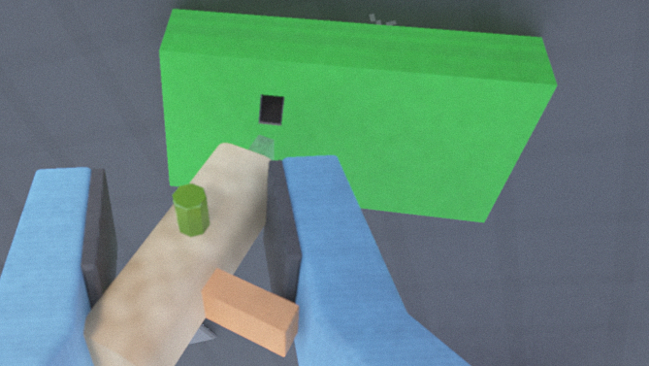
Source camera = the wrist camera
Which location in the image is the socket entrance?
(271, 110)
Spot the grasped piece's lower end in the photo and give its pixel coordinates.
(266, 148)
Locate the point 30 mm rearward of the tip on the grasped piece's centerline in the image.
(134, 336)
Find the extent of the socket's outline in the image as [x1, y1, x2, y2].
[259, 95, 283, 124]
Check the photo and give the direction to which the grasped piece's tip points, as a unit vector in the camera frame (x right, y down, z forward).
[0.53, -0.64, 0.55]
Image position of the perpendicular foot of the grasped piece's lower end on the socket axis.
(267, 140)
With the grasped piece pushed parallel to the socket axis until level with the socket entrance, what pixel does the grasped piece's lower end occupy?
(270, 118)
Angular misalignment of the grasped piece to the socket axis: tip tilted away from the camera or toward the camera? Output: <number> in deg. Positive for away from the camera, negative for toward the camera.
-1
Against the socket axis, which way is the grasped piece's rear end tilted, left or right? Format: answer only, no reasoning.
left
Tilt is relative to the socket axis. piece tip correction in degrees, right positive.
-22
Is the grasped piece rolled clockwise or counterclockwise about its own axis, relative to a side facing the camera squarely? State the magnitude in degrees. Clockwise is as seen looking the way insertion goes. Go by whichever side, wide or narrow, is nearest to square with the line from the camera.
counterclockwise, 24°
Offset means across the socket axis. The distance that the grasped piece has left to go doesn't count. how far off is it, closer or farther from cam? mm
farther, 2 mm
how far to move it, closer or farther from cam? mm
closer, 2 mm
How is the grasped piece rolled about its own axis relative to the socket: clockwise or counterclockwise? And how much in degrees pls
counterclockwise, 4°
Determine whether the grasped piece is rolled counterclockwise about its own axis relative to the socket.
yes
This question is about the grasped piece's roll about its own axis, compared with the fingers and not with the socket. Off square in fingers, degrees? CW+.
-5°
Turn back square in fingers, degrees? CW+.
+5°
